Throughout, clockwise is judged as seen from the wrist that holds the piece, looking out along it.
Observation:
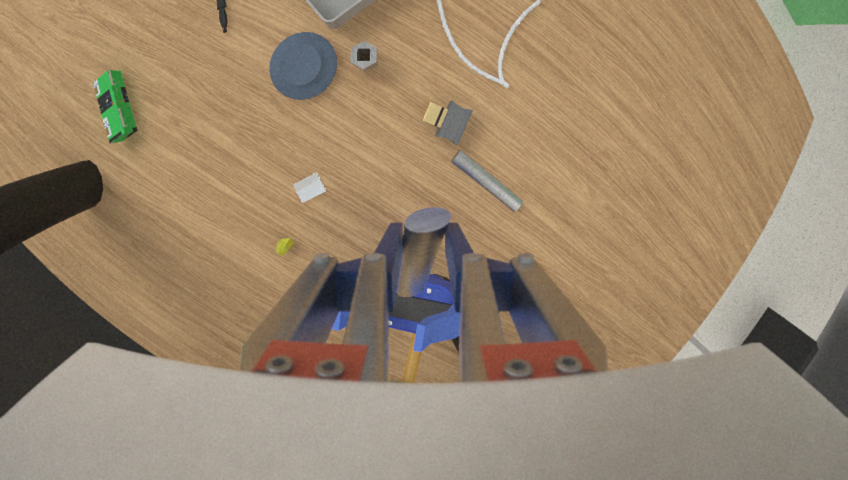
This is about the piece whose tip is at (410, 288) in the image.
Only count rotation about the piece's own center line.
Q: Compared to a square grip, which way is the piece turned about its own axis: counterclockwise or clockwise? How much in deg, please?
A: Counterclockwise, 18°

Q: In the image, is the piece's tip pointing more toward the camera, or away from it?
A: Away
